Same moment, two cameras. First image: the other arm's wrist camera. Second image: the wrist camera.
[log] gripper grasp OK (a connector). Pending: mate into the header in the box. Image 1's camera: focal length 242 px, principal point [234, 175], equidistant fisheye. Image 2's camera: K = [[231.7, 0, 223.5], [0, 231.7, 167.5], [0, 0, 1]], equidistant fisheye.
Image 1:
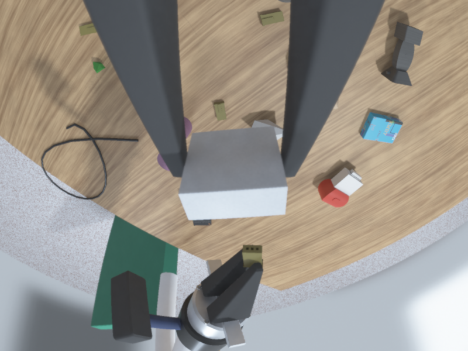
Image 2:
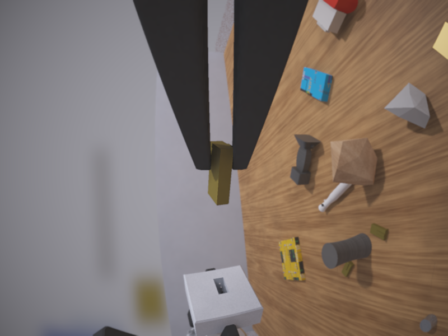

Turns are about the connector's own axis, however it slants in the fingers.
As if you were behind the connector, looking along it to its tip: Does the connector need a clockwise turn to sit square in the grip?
Yes

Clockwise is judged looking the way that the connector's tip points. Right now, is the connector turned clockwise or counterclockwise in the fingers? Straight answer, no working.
Counterclockwise

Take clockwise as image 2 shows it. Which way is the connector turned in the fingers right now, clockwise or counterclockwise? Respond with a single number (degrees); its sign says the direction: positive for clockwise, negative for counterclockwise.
-21

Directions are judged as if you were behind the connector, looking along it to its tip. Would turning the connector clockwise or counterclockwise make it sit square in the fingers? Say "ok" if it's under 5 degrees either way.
Clockwise
